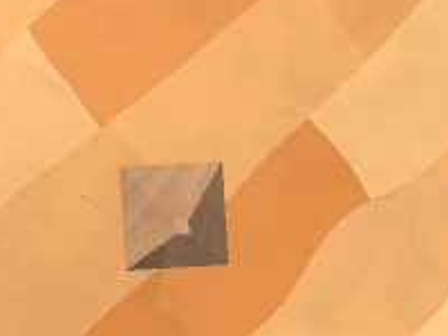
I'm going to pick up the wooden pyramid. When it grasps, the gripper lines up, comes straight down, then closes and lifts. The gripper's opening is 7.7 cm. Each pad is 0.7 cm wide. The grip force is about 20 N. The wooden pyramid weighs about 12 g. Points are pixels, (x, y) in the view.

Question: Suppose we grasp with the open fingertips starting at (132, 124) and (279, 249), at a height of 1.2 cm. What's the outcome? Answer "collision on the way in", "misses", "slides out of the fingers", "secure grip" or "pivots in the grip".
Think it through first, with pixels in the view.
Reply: Way in: clear.
The fingers overlap it by 0.6 cm from their tips.
They meet a corner or a slope.
That's too steep for friction to hold.
Answer: slides out of the fingers
